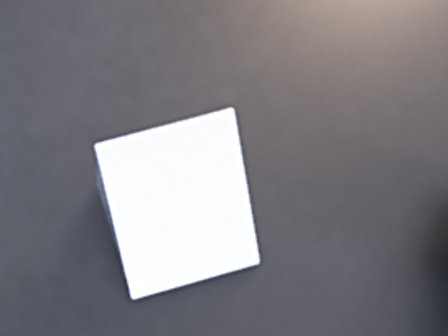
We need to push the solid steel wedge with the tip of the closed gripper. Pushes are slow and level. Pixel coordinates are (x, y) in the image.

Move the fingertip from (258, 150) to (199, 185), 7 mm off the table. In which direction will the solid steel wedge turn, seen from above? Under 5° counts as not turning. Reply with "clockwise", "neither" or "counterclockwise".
neither
